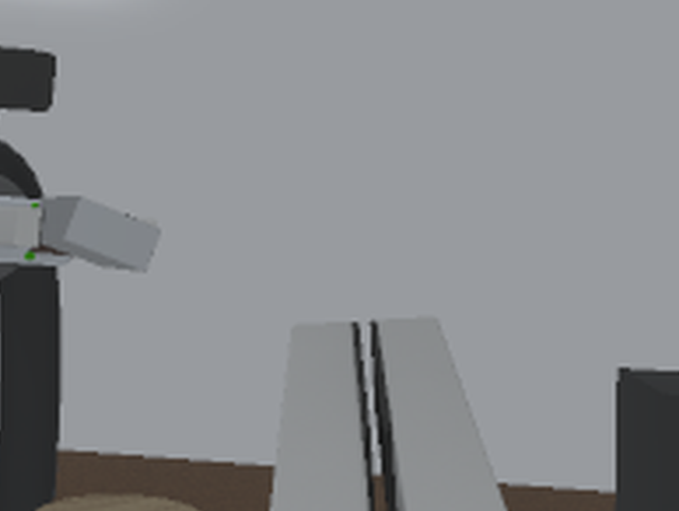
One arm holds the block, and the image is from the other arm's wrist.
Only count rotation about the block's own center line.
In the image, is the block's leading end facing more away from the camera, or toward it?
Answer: Toward
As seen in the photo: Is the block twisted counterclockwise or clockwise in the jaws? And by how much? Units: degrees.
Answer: Clockwise, 16°
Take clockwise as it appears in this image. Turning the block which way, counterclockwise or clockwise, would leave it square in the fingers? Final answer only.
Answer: Counterclockwise
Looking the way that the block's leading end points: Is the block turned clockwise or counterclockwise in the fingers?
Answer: Counterclockwise
